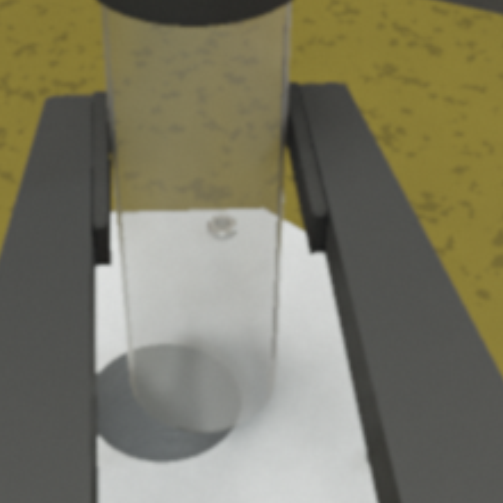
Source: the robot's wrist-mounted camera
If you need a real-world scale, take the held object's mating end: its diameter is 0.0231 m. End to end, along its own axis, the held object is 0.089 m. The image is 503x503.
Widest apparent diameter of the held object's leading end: 131 px
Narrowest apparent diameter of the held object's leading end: 98 px
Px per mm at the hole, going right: 6.3
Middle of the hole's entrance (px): (163, 400)
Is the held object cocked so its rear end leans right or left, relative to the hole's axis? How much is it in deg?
0°
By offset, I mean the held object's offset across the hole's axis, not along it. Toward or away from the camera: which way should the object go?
Toward the camera
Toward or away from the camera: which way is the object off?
Away from the camera
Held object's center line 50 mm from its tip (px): (198, 136)
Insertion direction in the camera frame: [-0.01, 0.87, 0.50]
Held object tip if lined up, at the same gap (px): (163, 394)
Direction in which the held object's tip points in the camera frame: [-0.01, 0.87, 0.50]
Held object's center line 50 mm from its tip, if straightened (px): (198, 136)
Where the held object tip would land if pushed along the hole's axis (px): (203, 386)
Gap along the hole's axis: 1.8 mm
